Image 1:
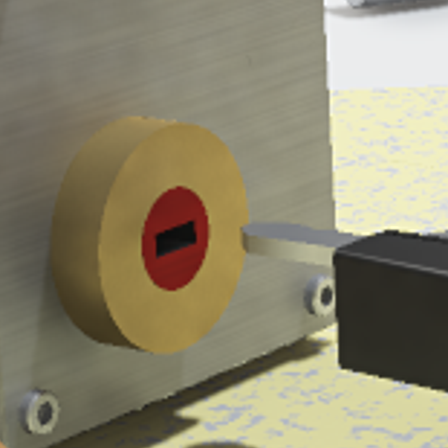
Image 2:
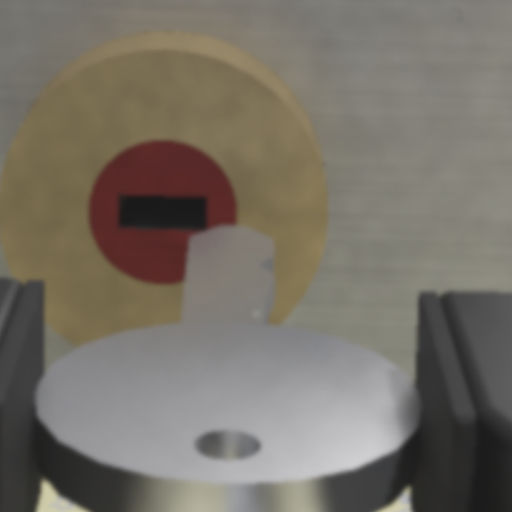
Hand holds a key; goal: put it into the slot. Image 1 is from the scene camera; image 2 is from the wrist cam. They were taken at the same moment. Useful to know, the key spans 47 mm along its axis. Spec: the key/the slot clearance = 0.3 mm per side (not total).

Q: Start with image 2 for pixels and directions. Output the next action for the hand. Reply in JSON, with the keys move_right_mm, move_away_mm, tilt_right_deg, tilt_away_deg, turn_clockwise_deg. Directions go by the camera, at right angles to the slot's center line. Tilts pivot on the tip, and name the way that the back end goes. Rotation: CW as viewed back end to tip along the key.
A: {"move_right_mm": -6.2, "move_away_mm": 0.3, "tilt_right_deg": 0, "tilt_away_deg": 0, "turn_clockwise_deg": 0}
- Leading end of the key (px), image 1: [246, 234]
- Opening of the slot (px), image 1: [175, 238]
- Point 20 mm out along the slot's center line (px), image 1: [302, 258]
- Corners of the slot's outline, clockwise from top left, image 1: [154, 234], [194, 219], [196, 243], [156, 258]
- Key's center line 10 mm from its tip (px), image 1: [309, 244]
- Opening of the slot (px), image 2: [162, 212]
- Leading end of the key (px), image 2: [233, 240]
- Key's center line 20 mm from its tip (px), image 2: [230, 330]
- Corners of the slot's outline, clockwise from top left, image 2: [118, 193], [207, 196], [207, 231], [117, 228]
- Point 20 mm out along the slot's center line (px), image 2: [148, 294]
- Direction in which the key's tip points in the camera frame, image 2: [0.00, -0.14, 0.99]
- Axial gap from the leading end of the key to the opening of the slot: 6.3 mm
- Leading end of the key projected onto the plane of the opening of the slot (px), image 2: [234, 216]
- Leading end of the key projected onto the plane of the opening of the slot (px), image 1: [207, 228]
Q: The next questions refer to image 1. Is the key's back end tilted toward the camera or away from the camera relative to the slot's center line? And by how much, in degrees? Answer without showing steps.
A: 0 deg
